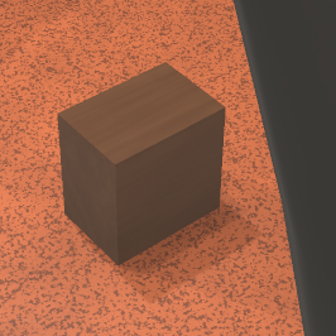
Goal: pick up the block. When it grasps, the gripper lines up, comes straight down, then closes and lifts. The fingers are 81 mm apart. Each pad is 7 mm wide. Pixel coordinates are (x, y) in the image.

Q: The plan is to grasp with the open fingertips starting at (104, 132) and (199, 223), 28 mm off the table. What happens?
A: It's held firmly, and lifts cleanly.
